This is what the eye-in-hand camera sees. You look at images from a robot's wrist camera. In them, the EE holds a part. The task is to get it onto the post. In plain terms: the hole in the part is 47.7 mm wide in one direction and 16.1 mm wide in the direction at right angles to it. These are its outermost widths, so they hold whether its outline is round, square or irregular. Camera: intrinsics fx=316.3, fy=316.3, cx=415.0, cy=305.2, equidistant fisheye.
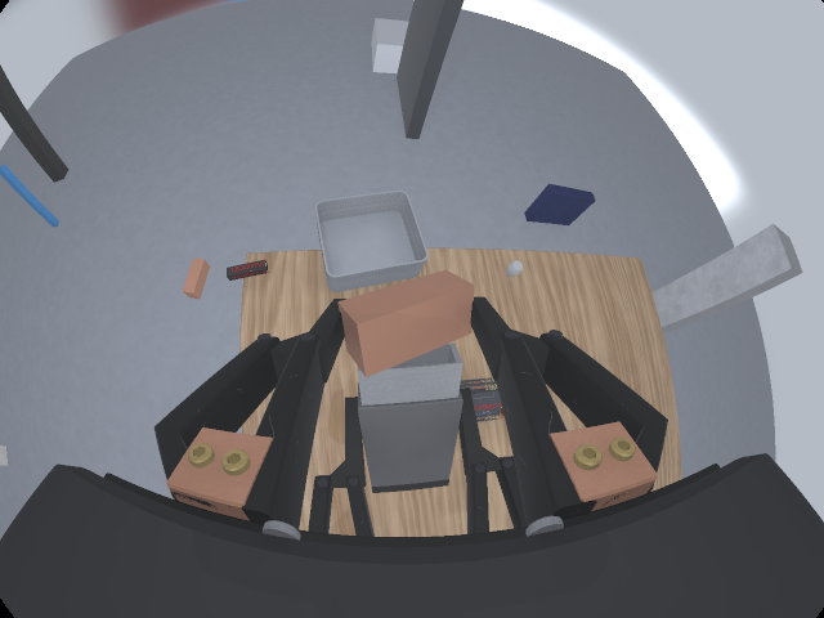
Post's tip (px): (408, 356)
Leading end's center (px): (410, 343)
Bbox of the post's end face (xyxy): [357, 343, 462, 370]
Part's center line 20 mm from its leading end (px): (408, 301)
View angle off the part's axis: 54°
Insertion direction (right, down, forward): [-0.01, 0.87, 0.48]
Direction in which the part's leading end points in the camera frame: [0.04, 0.87, 0.49]
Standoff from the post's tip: 11.5 mm
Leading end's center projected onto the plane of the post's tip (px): (410, 363)
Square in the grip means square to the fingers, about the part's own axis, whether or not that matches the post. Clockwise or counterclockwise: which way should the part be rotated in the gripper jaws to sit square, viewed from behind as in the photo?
Clockwise
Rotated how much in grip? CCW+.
+31°
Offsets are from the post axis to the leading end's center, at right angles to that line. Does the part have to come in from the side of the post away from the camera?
No
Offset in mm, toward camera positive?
5.2 mm
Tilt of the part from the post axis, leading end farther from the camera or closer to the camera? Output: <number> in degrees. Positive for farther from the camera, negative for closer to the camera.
0
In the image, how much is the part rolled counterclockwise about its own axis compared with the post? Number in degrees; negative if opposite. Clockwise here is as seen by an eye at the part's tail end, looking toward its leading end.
24
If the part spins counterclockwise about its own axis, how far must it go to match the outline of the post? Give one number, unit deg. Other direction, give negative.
-24
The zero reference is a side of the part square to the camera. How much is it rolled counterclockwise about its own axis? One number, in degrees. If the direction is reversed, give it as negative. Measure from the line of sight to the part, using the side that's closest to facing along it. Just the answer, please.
29
